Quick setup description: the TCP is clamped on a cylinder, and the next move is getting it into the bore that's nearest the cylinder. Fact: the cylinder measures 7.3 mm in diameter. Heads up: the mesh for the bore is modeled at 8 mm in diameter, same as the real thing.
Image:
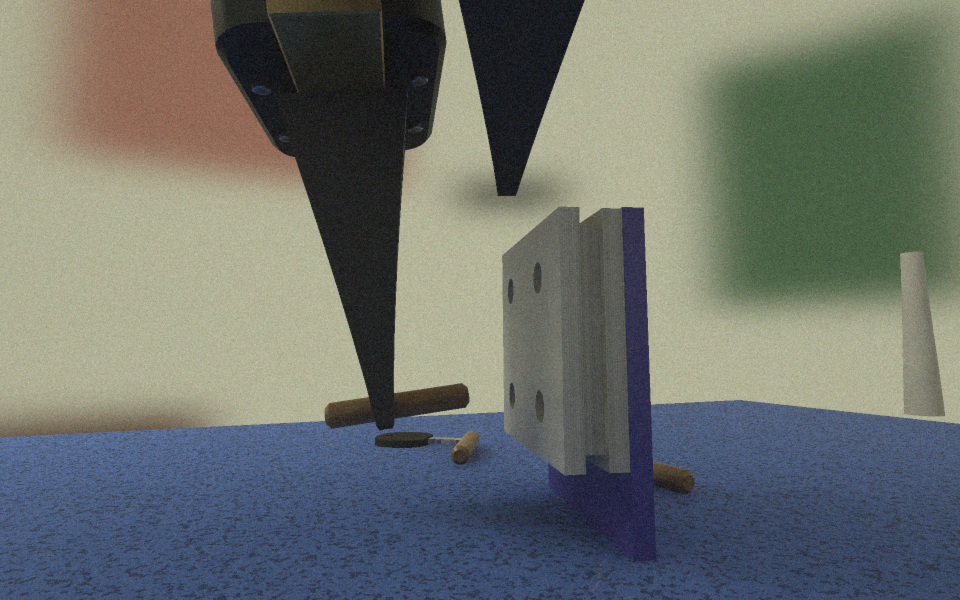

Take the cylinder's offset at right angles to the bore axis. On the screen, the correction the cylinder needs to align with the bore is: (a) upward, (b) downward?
(b) downward

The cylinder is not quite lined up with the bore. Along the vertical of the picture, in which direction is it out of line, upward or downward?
Upward

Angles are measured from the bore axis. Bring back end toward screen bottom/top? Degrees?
Toward screen top, 7.4°

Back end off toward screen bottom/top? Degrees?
Toward screen bottom, 7.4°
